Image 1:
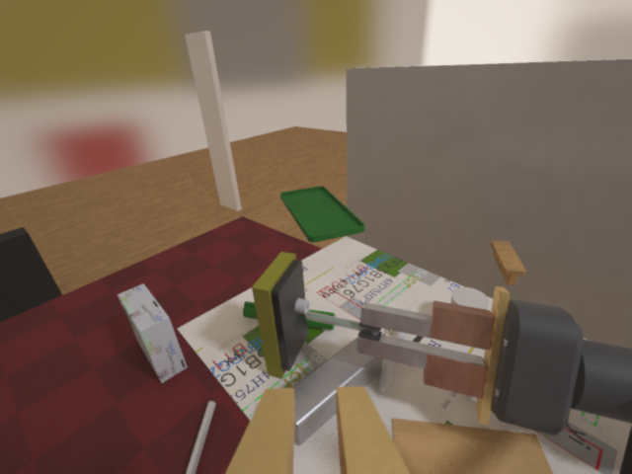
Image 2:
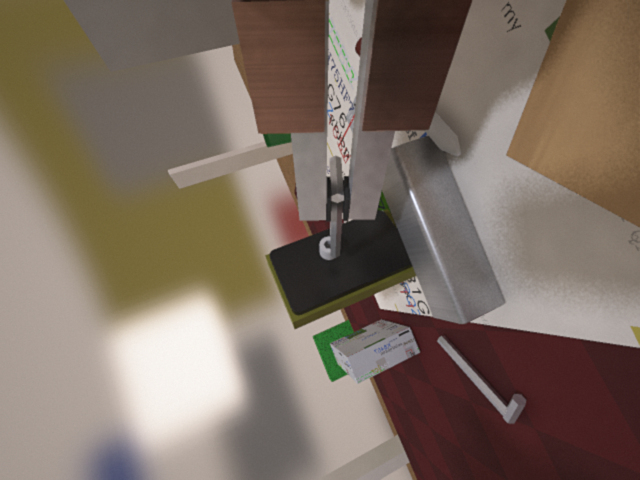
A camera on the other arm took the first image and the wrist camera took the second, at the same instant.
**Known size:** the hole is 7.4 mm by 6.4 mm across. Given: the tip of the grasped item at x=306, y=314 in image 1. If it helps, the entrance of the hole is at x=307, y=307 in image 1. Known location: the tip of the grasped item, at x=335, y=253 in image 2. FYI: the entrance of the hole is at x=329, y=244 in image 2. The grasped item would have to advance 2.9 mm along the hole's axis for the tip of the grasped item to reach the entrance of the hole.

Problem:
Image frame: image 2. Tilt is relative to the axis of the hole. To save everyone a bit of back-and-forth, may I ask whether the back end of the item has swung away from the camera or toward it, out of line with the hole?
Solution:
Toward

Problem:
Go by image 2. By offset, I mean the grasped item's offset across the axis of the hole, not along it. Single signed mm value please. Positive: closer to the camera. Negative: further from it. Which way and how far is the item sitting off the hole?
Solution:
8.6

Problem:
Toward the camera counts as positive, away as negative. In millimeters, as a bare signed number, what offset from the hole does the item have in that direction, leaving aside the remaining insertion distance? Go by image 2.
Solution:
8.6

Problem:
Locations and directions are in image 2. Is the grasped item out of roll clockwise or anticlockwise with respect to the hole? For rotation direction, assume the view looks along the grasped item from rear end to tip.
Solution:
clockwise

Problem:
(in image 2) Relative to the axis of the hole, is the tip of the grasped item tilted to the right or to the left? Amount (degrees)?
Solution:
right, 1°

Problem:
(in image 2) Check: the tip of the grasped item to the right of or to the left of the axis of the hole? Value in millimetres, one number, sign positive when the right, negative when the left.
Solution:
4.0

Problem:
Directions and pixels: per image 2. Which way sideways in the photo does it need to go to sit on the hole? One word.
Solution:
left

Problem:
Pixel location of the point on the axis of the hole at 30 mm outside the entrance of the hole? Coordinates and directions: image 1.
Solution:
x=340, y=314

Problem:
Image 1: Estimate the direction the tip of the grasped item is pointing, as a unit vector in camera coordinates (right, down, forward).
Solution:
[-0.92, -0.11, 0.37]

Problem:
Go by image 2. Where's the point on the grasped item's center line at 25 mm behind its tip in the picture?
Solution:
x=335, y=232

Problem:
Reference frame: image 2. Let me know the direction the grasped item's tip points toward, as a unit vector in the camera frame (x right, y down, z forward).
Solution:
[0.04, 0.51, 0.86]

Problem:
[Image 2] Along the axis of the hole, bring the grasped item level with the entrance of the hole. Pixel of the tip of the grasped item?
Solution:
x=334, y=256

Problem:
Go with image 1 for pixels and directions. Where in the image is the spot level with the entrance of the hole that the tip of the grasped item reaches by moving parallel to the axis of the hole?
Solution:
x=303, y=314

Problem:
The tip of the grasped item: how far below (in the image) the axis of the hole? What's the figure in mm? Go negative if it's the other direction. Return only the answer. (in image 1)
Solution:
6.3

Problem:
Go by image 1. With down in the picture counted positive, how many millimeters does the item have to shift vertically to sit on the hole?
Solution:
-6.3 mm

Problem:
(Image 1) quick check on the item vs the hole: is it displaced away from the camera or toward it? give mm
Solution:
toward the camera, 7.1 mm

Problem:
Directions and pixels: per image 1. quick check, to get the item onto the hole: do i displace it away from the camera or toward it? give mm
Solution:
away from the camera, 7.1 mm
